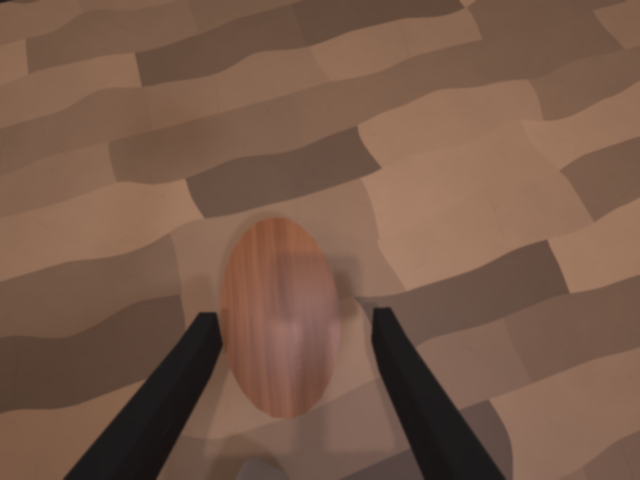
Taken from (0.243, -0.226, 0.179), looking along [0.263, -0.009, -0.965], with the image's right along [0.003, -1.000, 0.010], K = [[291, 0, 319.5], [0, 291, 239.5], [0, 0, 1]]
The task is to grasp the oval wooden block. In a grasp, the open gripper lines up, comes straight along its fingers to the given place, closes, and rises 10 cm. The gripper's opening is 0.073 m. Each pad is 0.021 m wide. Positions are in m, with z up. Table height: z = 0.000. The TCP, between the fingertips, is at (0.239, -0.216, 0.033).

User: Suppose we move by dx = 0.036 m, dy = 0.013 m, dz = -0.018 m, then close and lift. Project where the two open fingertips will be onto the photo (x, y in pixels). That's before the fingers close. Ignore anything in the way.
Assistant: (213, 262) and (341, 259)

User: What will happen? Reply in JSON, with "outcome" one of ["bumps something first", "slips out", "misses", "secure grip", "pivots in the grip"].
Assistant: {"outcome": "secure grip"}
